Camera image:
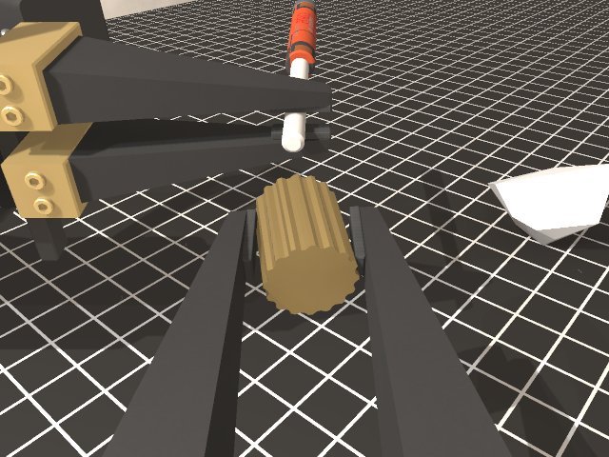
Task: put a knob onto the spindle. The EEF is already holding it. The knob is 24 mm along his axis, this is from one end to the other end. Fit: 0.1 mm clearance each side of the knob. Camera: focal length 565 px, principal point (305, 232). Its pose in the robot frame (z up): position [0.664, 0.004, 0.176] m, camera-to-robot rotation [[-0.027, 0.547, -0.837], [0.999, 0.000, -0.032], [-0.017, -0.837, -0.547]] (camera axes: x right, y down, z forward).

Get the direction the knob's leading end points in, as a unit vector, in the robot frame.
[-0.98, -0.17, 0.12]
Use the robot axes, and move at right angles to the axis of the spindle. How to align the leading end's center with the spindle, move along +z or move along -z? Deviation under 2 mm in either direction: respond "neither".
+z
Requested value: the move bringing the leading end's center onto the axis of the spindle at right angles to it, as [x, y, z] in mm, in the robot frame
[0.3, -1.4, 4.9]
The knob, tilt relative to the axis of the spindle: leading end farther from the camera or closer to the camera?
closer
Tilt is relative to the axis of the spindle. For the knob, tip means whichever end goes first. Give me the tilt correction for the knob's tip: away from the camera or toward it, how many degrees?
Away from the camera, 2°
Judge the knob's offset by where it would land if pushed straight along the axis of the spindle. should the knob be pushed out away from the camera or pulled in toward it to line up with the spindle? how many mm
pulled in toward the camera, 4.7 mm
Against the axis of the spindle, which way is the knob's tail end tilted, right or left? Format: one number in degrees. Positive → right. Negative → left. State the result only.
10
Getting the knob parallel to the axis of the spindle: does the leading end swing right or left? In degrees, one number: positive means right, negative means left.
10
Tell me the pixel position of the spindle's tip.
(292, 144)
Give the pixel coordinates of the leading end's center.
(295, 209)
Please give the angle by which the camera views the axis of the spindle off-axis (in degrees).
28°
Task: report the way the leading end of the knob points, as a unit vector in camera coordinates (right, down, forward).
[-0.15, -0.64, 0.76]
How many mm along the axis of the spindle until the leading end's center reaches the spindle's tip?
22.3 mm
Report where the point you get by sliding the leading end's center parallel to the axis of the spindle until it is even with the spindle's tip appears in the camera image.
(299, 160)
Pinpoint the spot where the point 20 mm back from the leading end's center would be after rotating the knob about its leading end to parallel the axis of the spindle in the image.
(291, 265)
